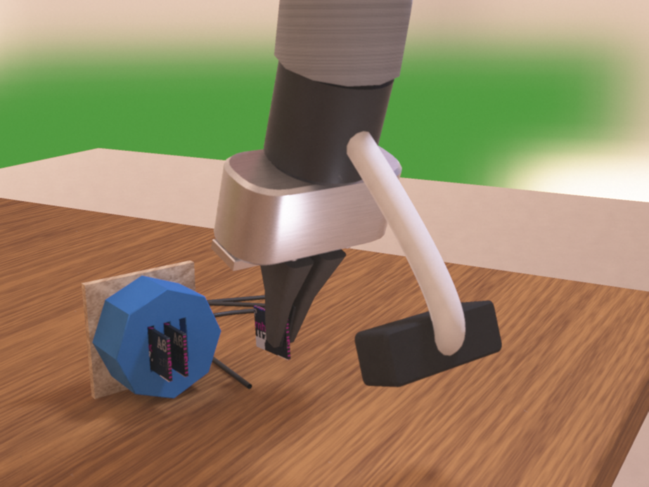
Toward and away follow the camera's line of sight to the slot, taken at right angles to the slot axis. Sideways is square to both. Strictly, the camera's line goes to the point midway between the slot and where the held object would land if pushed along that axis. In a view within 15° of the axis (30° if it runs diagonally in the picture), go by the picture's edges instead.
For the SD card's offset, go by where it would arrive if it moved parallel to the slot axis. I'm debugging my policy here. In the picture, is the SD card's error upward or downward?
Upward
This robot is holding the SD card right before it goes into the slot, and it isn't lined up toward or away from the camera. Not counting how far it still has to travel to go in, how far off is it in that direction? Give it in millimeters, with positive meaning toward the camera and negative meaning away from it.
-33.9 mm
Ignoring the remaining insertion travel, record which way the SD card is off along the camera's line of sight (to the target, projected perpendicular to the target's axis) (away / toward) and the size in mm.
Away, 33.9 mm
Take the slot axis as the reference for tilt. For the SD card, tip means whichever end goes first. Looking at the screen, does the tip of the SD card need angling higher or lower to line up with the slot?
Higher
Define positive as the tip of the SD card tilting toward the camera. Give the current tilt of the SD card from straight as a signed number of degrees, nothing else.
-2.5
